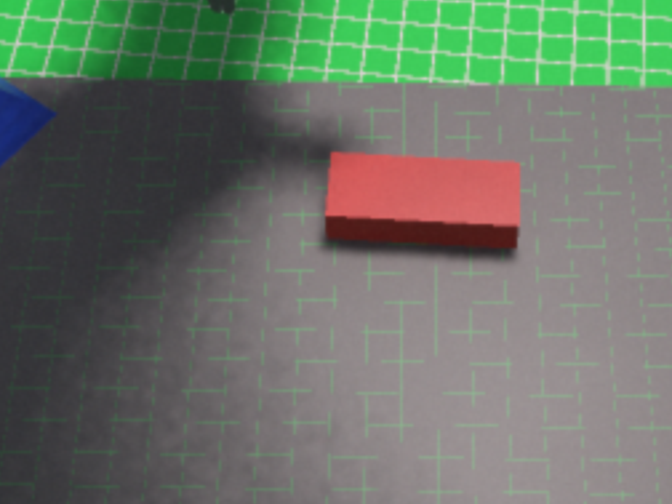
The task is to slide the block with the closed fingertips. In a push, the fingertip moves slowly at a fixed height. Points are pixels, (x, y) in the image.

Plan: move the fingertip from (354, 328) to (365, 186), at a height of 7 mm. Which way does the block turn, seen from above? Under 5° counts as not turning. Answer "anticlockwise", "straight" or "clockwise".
clockwise
